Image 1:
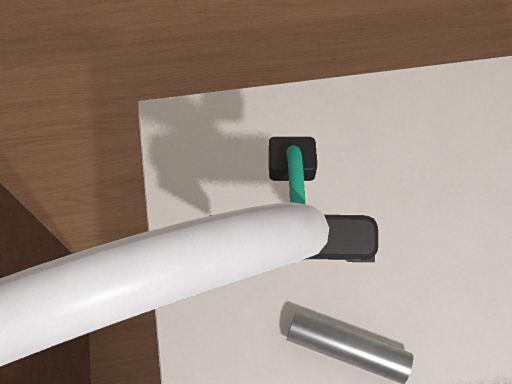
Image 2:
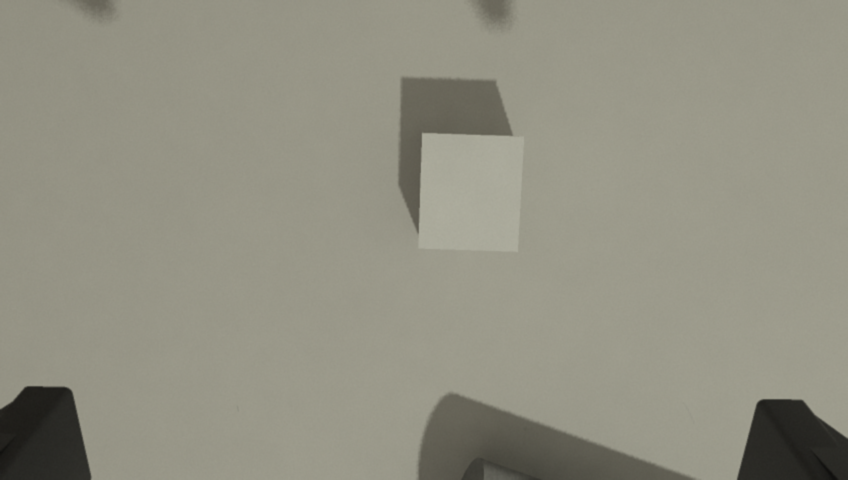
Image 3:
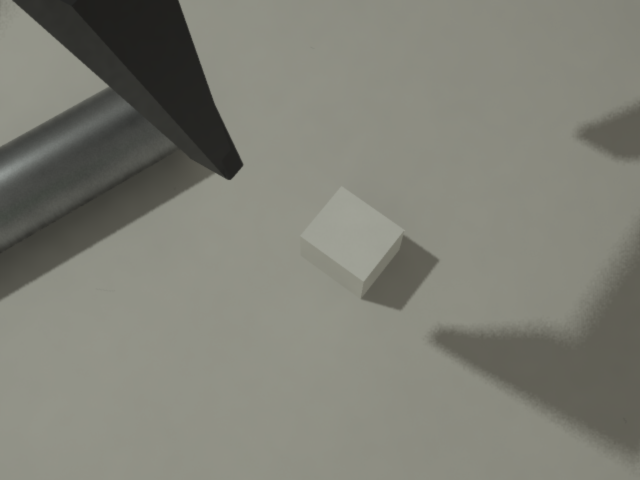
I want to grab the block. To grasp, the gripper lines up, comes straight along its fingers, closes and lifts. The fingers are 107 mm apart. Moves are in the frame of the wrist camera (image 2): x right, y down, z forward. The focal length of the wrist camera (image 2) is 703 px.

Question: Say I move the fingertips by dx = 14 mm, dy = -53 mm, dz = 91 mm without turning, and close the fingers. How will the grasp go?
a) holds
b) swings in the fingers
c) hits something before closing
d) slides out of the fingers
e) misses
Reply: e

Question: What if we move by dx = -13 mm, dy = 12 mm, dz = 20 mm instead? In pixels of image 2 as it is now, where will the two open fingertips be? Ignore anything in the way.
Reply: (64, 467) and (627, 477)
